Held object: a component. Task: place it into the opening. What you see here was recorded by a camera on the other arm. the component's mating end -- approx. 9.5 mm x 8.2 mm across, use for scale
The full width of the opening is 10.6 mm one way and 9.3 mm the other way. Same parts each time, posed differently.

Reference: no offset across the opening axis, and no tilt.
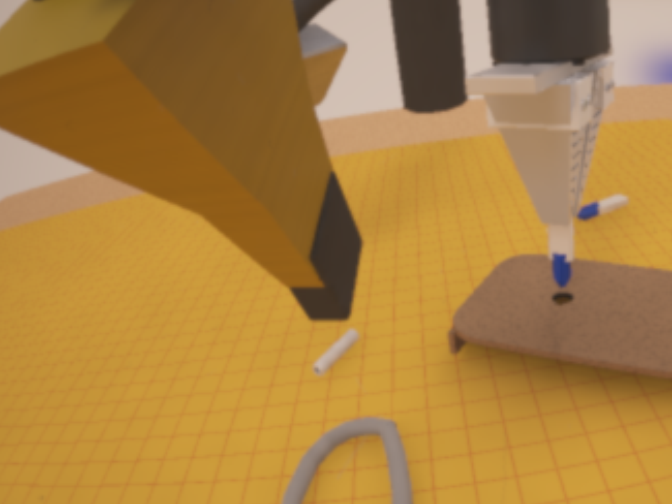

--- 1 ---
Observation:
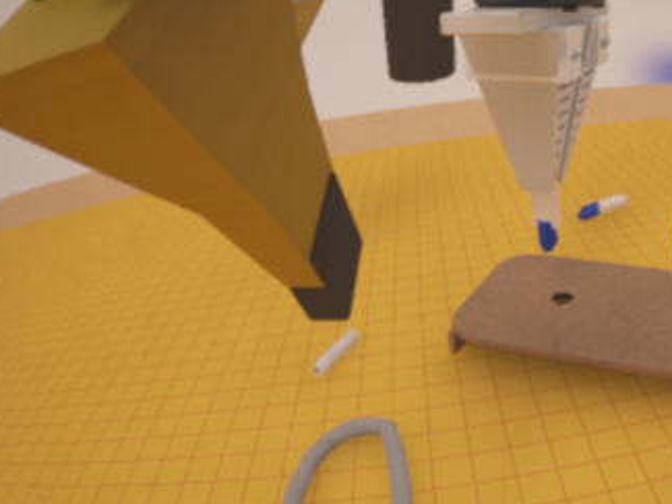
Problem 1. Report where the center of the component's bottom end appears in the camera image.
[548, 249]

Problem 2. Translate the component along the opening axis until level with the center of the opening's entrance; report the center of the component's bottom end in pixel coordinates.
[551, 305]

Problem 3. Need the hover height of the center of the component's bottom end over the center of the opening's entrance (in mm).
27.5 mm

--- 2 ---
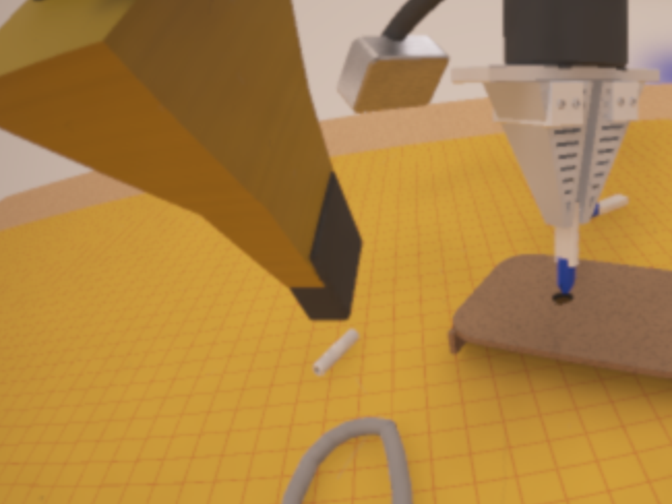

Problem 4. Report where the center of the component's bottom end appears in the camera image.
[566, 291]

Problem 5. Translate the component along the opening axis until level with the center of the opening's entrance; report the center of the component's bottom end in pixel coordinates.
[566, 292]

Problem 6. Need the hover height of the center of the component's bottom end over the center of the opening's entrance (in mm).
0.4 mm

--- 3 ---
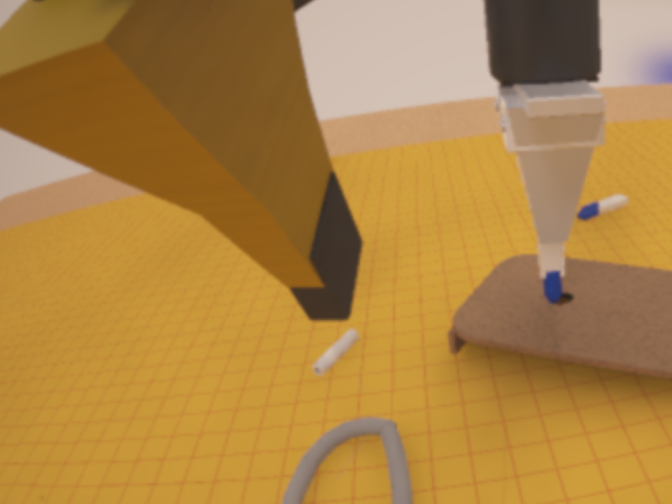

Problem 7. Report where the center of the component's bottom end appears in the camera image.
[553, 301]

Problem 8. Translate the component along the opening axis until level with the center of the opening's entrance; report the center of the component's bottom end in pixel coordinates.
[553, 302]

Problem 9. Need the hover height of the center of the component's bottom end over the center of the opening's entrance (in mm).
0.1 mm

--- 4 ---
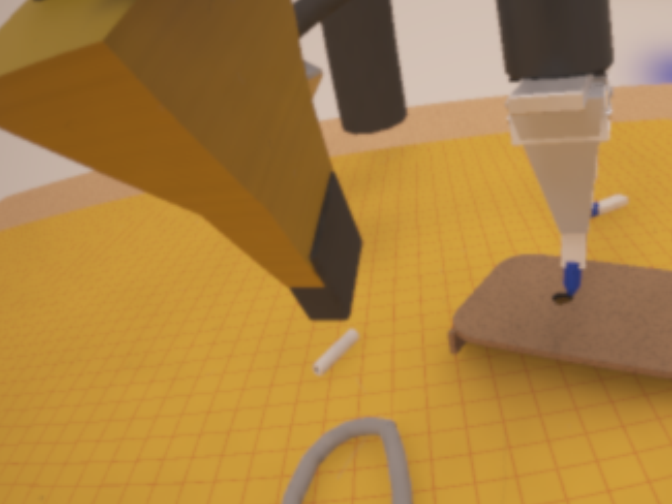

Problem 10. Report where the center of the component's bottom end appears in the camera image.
[571, 293]

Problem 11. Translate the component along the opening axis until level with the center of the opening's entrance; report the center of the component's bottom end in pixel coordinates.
[571, 296]

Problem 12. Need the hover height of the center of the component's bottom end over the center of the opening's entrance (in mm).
1.9 mm

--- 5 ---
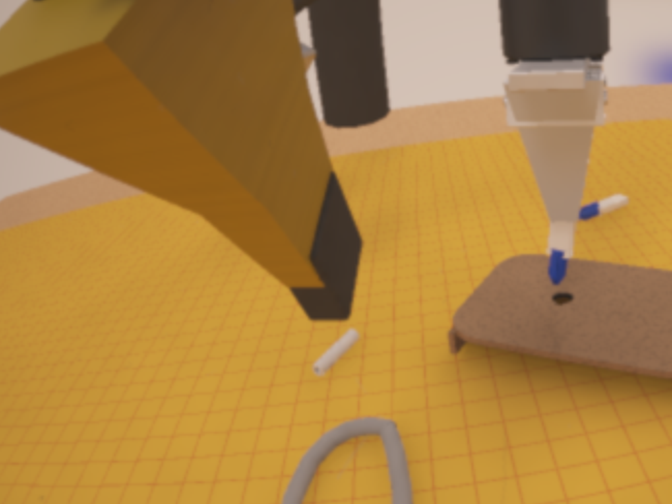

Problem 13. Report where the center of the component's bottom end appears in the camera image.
[555, 282]

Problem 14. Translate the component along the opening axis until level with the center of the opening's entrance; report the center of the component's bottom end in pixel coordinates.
[556, 297]

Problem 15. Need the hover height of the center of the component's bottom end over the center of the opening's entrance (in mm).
7.4 mm

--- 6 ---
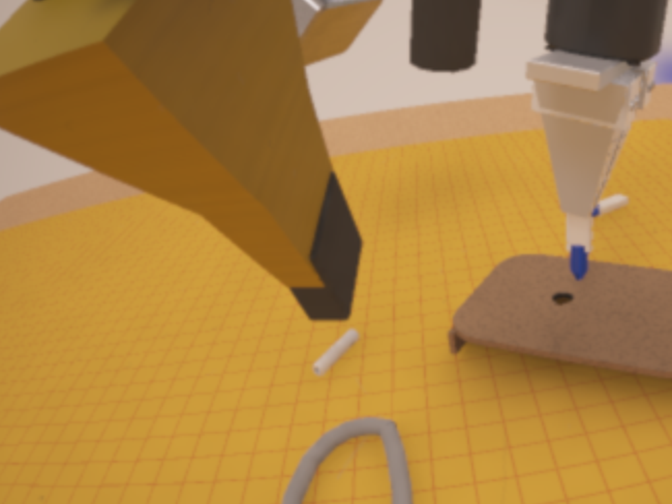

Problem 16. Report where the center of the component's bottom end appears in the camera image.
[579, 278]

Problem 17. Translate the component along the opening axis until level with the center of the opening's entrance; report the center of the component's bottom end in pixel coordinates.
[579, 296]

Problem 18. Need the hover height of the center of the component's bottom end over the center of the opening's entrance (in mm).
9.7 mm

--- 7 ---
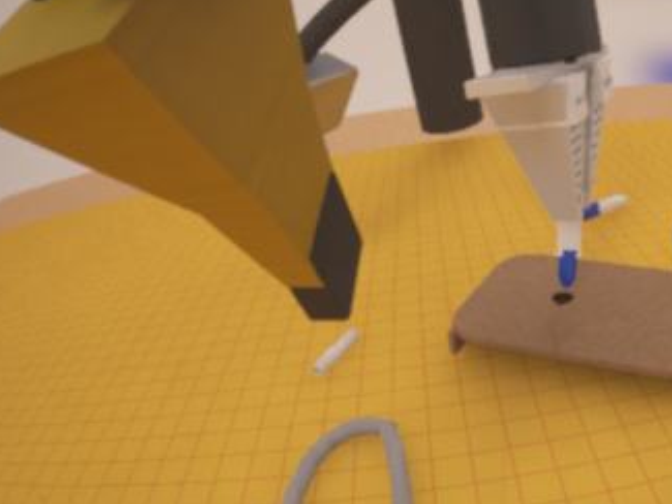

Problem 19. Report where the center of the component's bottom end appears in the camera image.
[566, 286]

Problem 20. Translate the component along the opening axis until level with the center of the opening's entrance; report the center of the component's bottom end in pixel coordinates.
[566, 298]

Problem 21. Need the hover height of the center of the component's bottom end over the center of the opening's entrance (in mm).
6.0 mm
